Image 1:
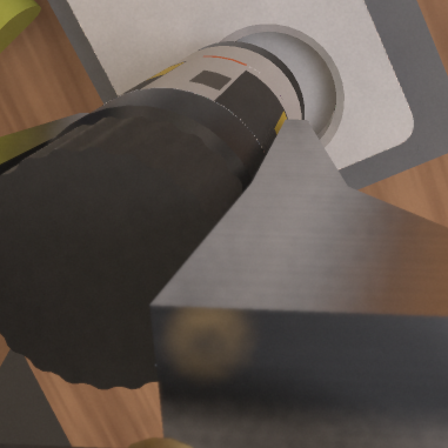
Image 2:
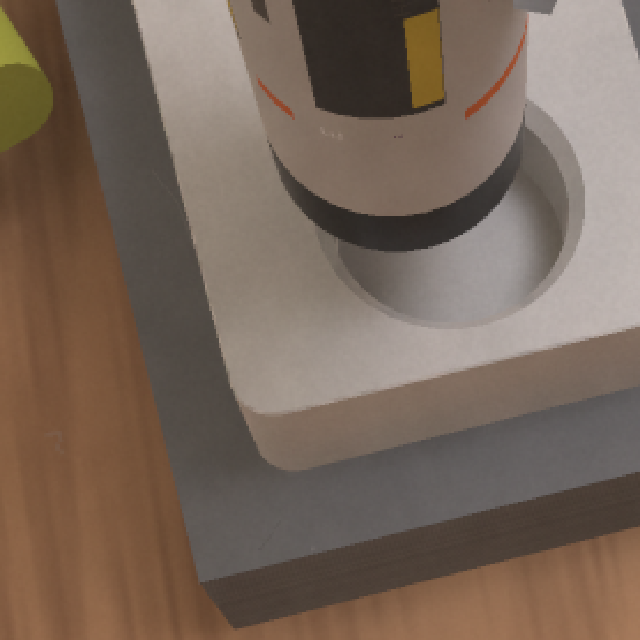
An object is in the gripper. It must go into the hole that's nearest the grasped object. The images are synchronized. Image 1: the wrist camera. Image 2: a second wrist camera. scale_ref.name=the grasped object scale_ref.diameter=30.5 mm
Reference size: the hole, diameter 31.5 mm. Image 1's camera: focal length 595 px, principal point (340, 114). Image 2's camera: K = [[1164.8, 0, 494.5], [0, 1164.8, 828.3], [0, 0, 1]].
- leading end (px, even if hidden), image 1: (237, 108)
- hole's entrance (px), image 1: (269, 98)
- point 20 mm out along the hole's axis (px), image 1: (255, 118)
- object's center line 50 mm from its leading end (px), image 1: (164, 196)
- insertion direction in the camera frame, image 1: [0.03, -0.23, 0.97]
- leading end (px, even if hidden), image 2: (399, 142)
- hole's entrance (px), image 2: (448, 200)
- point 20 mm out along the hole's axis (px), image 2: (443, 84)
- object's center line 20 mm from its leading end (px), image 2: (382, 12)
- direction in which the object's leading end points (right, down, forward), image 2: [0.00, 0.09, 1.00]
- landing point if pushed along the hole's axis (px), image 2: (404, 194)
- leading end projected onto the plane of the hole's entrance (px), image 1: (245, 99)
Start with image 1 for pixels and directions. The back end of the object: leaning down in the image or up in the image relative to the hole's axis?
down
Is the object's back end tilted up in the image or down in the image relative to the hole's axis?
down
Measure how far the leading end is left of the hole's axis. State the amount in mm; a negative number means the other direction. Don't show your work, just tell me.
5.8
